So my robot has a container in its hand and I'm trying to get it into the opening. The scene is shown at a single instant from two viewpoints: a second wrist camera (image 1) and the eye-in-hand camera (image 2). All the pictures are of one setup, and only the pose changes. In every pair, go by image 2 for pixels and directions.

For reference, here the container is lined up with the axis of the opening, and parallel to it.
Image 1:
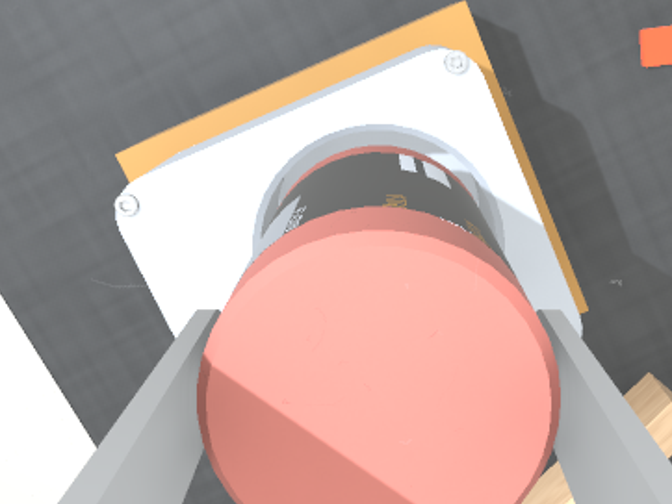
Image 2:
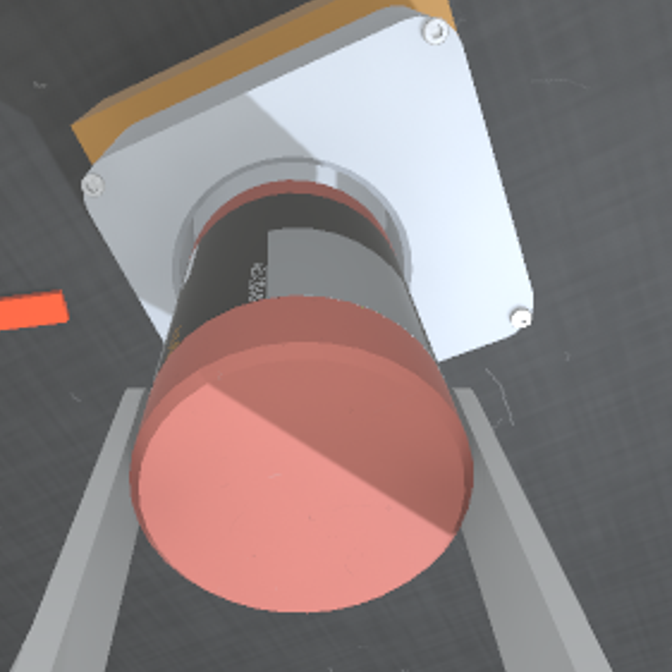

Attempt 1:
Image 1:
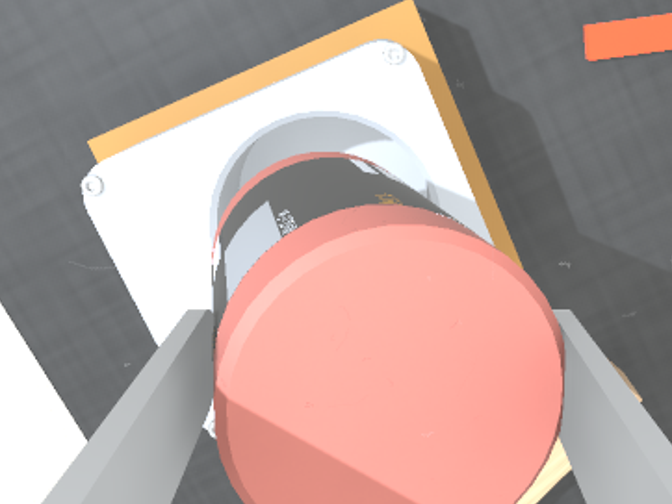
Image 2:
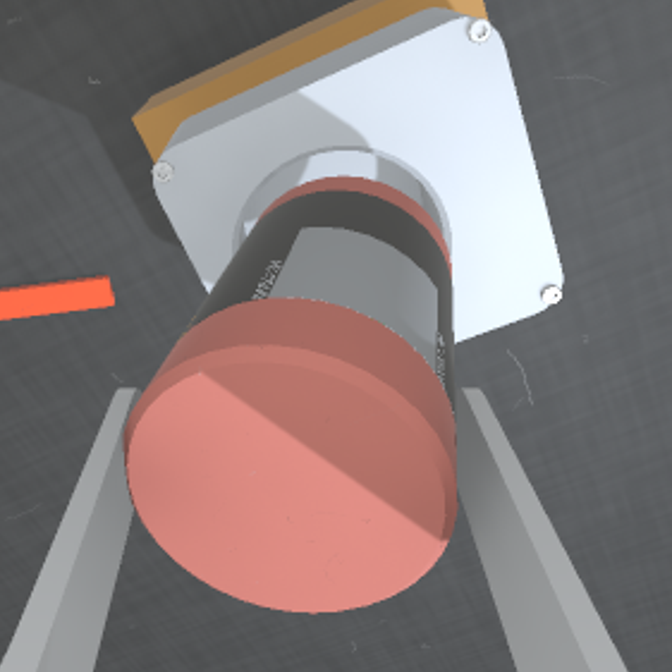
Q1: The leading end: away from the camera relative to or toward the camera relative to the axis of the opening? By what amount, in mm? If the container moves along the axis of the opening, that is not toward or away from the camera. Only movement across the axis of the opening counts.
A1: Toward, 3.2 mm
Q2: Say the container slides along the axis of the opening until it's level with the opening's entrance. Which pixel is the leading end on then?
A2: [339, 247]
